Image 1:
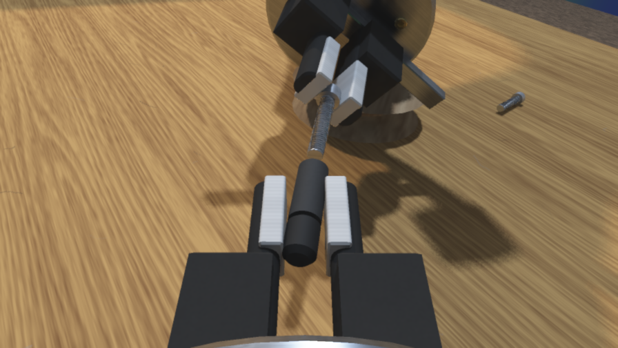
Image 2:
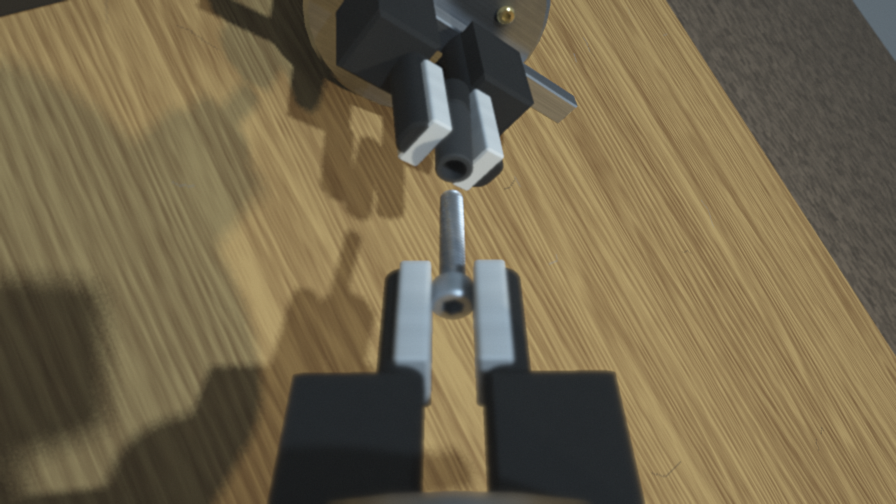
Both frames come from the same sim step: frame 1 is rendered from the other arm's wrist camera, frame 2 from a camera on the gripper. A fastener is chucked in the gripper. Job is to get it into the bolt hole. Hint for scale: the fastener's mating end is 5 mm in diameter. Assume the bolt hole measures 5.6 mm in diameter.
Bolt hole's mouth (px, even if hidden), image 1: (313, 168)
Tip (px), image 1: (314, 155)
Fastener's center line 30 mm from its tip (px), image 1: (329, 92)
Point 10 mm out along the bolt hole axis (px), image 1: (317, 145)
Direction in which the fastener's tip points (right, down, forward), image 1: [-0.18, 0.72, -0.67]
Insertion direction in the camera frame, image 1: [-0.13, 0.69, -0.71]
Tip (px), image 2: (451, 198)
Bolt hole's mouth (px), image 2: (454, 169)
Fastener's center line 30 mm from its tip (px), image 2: (452, 305)
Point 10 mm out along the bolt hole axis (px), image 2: (454, 201)
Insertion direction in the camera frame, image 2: [0.00, -0.74, 0.67]
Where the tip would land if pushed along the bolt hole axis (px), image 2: (451, 175)
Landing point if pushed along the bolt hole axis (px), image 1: (311, 173)
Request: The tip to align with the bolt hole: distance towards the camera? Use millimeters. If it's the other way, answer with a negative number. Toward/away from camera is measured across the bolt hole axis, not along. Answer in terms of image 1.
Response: 1.8
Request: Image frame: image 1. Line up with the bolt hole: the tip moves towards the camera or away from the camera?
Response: Towards
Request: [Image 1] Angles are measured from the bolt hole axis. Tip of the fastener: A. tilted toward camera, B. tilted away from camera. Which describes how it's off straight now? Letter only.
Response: B
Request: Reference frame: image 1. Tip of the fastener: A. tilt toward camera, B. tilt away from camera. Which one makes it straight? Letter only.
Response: A
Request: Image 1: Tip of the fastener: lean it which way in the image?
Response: Right
